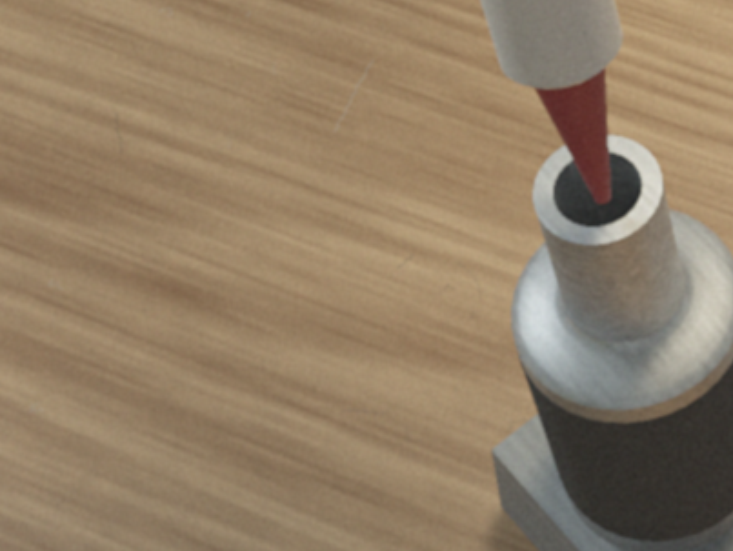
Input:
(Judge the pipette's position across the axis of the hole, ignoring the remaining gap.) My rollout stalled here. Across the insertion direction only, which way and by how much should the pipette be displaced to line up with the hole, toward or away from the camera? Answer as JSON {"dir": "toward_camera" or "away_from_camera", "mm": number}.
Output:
{"dir": "away_from_camera", "mm": 3.4}
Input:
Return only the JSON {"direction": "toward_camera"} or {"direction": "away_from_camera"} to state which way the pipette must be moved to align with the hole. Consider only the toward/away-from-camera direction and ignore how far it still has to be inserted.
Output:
{"direction": "away_from_camera"}
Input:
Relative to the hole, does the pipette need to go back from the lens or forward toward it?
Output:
Back from the lens, 3.4 mm.
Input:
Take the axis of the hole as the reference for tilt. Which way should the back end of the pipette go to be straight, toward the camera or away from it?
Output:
Toward the camera, by 15°.
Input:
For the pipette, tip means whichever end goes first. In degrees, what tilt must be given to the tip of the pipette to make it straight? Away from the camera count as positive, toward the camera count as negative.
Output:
+15°
